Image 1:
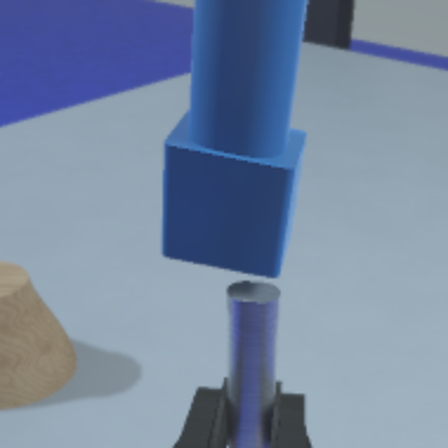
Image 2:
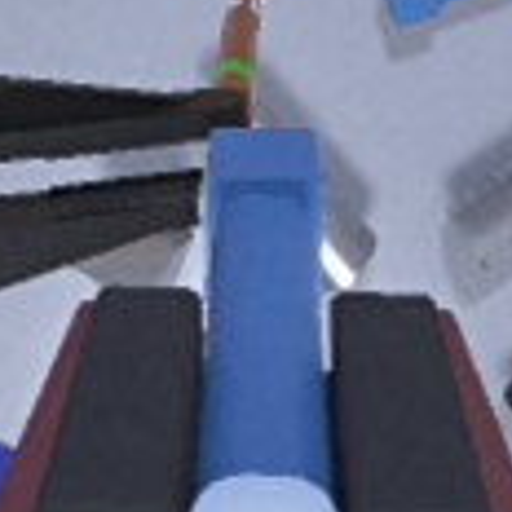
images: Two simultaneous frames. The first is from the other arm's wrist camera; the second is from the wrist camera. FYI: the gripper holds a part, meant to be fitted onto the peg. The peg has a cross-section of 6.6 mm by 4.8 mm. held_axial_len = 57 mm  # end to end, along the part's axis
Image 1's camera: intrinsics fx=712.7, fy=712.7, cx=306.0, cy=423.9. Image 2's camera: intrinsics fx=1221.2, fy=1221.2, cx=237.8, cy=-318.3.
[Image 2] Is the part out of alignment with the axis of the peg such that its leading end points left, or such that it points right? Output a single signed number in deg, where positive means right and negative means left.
-1
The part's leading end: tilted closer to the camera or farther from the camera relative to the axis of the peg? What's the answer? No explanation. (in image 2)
closer
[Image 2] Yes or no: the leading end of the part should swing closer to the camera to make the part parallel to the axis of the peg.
no
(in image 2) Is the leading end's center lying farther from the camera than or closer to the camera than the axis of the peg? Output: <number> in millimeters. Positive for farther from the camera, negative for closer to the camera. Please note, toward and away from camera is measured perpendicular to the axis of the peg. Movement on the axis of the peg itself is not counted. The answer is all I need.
-4
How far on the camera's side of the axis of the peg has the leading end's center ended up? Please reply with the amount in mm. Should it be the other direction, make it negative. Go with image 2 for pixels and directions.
4
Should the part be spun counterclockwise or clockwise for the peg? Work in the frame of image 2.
Counterclockwise
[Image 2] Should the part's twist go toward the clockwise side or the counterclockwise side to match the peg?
counterclockwise
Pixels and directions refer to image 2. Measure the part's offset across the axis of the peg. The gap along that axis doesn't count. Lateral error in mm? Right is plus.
5 mm
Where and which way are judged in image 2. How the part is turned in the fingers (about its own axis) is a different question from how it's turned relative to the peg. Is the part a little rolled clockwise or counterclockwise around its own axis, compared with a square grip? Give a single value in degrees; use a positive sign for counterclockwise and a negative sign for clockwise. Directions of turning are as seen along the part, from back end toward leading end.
0
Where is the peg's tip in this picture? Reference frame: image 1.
(253, 291)
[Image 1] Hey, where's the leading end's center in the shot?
(229, 245)
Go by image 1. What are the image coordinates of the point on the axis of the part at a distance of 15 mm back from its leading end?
(240, 124)
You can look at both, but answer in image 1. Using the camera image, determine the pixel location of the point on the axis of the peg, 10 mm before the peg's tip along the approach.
(255, 214)
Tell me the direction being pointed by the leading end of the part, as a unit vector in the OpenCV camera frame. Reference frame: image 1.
[-0.16, 0.74, 0.65]
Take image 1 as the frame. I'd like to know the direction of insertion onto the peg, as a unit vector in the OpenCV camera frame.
[-0.07, 0.75, 0.66]
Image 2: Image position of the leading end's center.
(263, 187)
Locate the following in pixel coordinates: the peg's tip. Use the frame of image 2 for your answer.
(219, 211)
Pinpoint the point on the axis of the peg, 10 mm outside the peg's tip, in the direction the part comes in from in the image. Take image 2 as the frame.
(215, 246)
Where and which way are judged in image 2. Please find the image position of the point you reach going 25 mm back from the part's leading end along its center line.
(263, 304)
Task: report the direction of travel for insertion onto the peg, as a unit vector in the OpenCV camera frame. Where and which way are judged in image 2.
[0.03, 0.04, 1.00]
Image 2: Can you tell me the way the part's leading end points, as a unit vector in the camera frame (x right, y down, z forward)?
[0.02, -0.04, 1.00]
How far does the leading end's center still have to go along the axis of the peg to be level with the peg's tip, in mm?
3 mm
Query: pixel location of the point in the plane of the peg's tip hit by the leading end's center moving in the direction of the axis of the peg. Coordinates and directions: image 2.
(263, 178)
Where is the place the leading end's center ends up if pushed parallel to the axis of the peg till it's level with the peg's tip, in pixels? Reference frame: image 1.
(229, 266)
